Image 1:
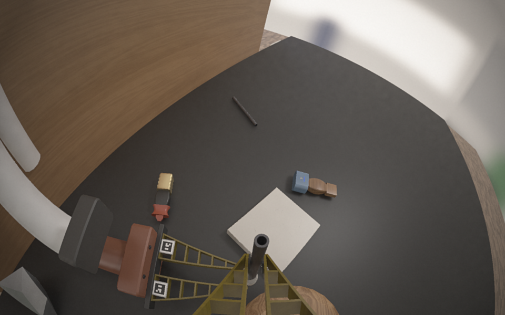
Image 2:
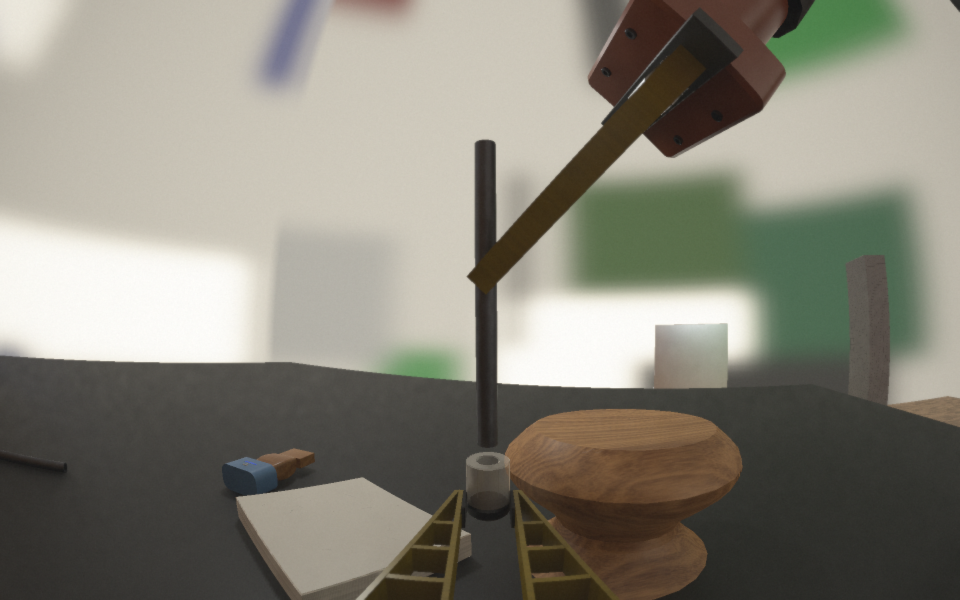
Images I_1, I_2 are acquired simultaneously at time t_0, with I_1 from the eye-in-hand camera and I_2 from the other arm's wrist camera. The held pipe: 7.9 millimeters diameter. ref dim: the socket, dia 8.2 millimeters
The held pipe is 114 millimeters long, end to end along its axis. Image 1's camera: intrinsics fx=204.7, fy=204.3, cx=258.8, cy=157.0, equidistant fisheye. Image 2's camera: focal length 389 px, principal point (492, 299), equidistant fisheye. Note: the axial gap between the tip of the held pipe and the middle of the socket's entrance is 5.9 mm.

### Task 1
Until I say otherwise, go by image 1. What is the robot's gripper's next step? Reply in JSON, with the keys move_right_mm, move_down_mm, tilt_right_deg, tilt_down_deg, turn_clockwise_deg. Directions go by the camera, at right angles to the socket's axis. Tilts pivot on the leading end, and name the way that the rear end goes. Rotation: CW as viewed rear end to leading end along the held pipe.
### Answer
{"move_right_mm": -2.3, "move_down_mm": 0.1, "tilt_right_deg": 1, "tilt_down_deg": 0, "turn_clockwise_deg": 0}
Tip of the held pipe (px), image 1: (252, 275)
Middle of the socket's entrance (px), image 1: (249, 276)
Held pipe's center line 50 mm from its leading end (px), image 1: (254, 265)
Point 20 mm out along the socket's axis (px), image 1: (250, 273)
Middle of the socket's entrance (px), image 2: (488, 460)
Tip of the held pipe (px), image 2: (487, 443)
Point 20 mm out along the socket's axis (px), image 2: (487, 411)
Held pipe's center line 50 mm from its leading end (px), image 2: (486, 313)
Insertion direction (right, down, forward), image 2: [0.00, 1.00, 0.02]
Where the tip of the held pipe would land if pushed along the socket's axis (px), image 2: (487, 457)
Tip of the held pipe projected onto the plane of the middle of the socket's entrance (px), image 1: (251, 276)
